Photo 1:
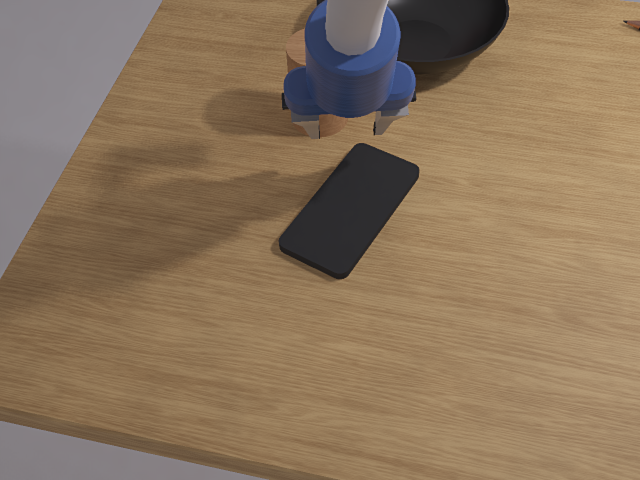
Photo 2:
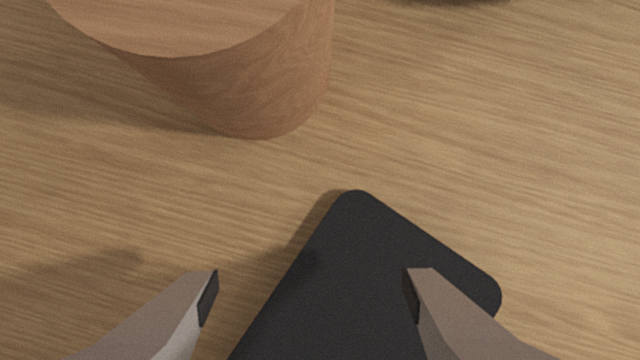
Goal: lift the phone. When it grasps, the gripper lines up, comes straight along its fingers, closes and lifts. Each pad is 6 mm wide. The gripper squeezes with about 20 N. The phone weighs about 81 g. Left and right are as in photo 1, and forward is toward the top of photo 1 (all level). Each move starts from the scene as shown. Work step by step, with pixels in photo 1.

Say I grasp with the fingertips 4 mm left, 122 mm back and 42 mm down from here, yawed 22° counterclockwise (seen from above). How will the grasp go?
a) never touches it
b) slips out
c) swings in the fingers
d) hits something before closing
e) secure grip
Open fingertips: [319, 274] and [370, 254]
Their height above the table: 6 mm
Way in: clear.
The fingers overlap it by 4 mm from their tips.
They meet a corner or a slope.
That's too steep for friction to hold.
Answer: b

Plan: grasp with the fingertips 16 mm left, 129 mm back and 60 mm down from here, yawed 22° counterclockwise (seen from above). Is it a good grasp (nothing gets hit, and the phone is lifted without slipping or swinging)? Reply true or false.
Open fingertips: [307, 293] and [357, 272]
Their height above the table: -12 mm
Way in: a finger hits the table at [309, 292].
Answer: false

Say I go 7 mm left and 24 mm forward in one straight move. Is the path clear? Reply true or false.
Path of the gripper's tip: [346, 134] to [339, 117]
Height above the table: 48 mm to 48 mm
Nothing is in the way.
Answer: true
